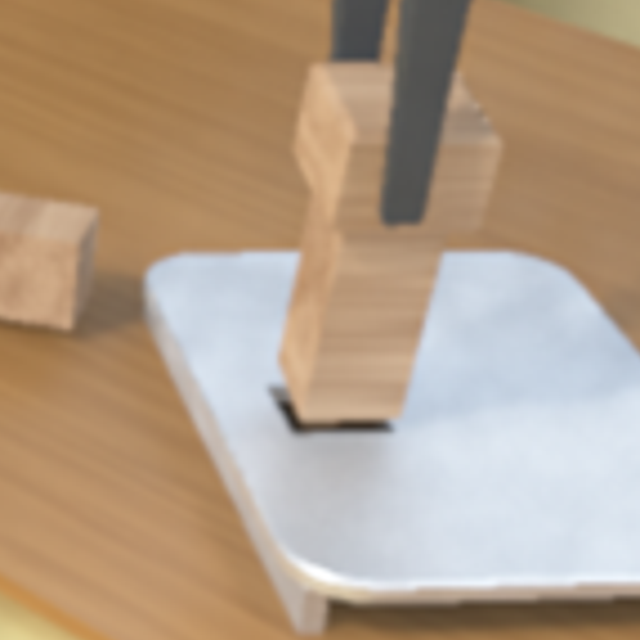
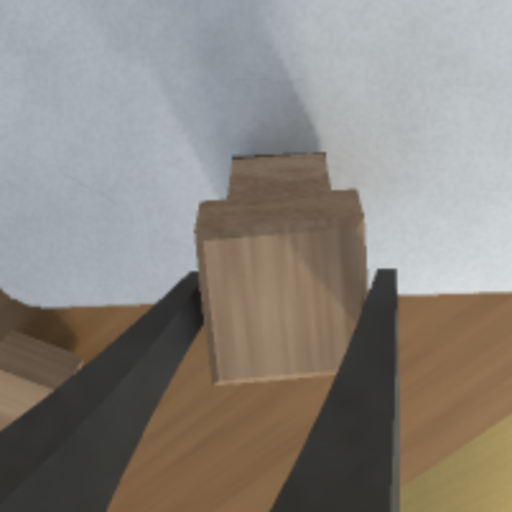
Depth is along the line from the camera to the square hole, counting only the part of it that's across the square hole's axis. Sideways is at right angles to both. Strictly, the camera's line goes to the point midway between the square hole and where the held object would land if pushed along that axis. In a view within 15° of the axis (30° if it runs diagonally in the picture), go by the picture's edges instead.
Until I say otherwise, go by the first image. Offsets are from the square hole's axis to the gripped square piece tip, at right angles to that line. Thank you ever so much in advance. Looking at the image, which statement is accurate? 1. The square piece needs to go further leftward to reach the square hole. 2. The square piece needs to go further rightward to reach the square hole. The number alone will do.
1
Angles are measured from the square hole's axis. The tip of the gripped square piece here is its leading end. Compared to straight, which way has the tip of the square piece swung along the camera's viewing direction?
Away from the camera
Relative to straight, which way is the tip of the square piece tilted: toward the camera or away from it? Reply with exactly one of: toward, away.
away
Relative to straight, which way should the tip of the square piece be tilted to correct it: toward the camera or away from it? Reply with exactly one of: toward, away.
toward
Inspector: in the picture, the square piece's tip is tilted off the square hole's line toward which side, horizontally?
Left
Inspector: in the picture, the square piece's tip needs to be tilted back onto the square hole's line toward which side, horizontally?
Right
